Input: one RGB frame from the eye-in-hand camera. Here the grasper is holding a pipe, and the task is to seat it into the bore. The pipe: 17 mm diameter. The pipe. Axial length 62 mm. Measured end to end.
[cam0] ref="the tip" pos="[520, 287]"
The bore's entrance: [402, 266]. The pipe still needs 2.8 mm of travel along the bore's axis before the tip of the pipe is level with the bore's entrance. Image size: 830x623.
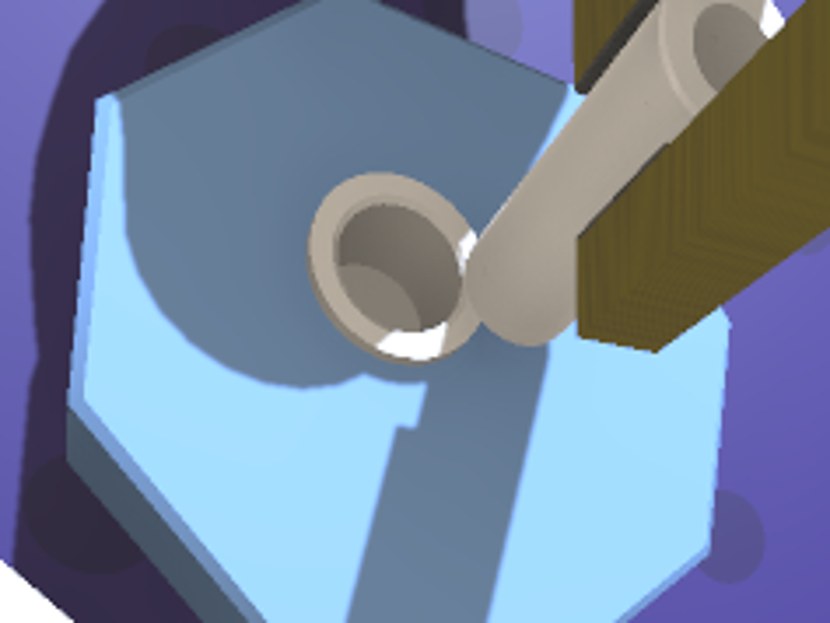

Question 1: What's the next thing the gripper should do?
Move the pipe 16.7 mm left. Then guide it straight in.
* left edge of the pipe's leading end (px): [464, 274]
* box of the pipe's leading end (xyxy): [464, 227, 572, 346]
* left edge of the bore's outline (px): [338, 252]
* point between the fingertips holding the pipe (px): [615, 176]
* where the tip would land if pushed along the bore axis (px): [513, 294]
